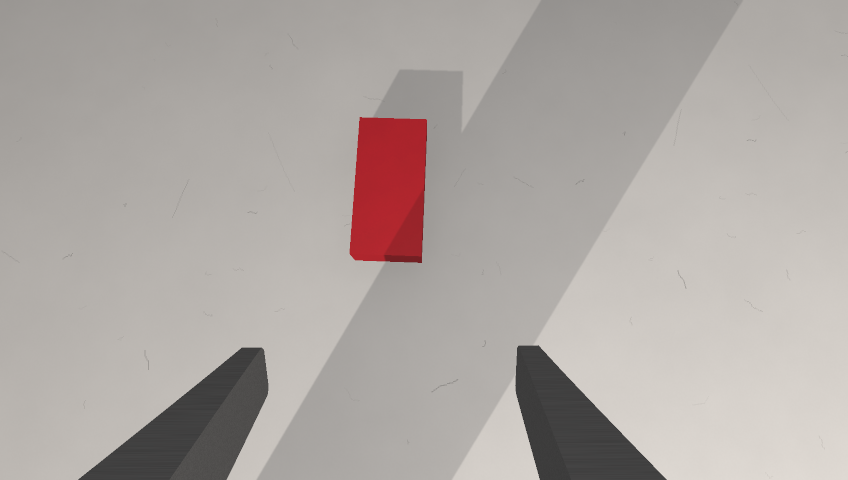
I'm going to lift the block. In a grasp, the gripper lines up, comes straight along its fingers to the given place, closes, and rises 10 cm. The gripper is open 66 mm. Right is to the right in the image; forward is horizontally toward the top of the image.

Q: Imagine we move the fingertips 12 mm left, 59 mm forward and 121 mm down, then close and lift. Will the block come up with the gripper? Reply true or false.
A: true

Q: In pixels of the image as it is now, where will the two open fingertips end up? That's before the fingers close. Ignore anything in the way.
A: (326, 246) and (449, 245)

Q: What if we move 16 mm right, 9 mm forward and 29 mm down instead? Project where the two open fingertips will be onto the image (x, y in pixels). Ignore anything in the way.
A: (345, 338) and (548, 336)

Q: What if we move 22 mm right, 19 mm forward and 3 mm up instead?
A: (349, 296) and (597, 294)

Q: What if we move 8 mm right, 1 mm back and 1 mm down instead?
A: (295, 373) and (544, 371)

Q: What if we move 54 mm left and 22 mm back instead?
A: (51, 458) and (309, 456)

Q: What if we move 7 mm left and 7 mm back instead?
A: (236, 395) and (489, 394)

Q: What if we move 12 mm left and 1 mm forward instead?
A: (221, 363) and (470, 361)

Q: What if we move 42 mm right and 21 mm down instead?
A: (425, 365) and (641, 364)

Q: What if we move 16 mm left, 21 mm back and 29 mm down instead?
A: (239, 434) and (449, 433)
